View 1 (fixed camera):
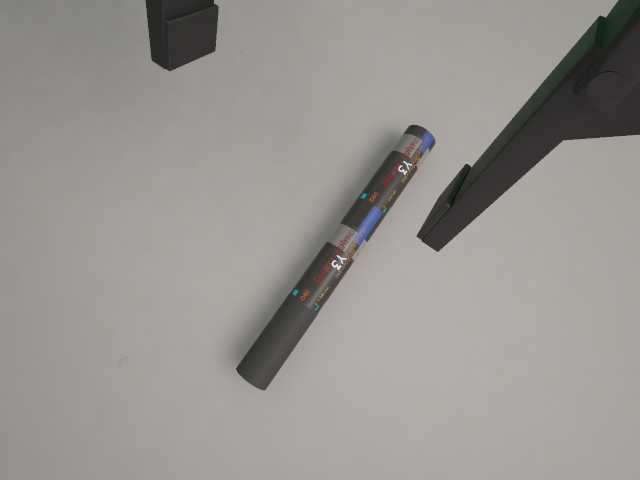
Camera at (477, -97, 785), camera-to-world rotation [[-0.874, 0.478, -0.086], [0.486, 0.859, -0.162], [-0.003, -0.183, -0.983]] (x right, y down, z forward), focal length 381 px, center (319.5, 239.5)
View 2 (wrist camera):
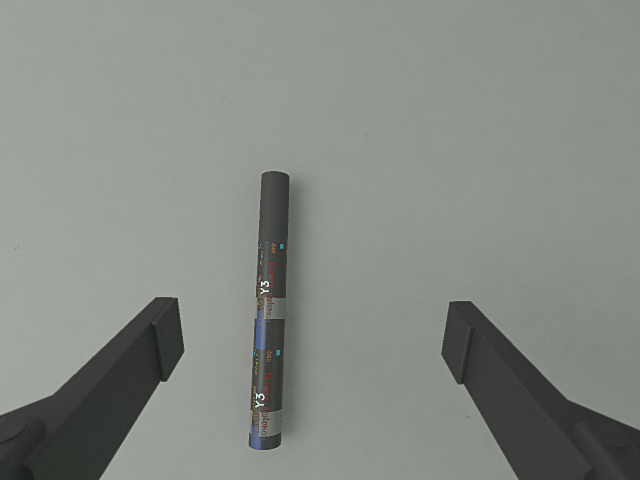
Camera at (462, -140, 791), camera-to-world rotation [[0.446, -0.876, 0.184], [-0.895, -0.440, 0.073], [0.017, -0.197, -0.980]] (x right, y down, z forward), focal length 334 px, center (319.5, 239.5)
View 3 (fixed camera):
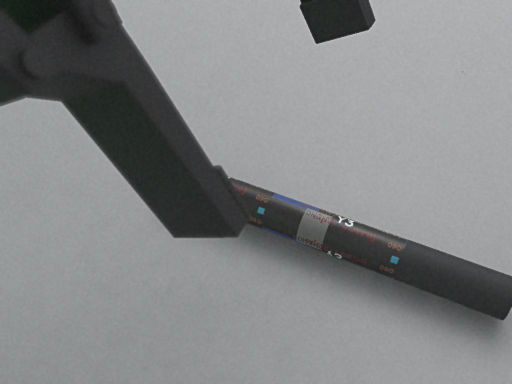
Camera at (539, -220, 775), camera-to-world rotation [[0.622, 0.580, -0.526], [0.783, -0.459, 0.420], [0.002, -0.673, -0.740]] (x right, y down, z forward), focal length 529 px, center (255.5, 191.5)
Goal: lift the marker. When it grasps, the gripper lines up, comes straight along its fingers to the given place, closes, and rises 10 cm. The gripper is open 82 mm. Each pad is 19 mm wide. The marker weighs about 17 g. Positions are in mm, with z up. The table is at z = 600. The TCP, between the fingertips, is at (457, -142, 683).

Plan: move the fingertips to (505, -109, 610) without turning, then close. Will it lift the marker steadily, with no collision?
Yes.

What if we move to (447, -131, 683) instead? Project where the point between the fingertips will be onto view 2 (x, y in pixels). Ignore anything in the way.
(266, 337)

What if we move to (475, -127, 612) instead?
(304, 273)

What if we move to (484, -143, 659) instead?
(347, 259)

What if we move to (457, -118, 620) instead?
(270, 297)
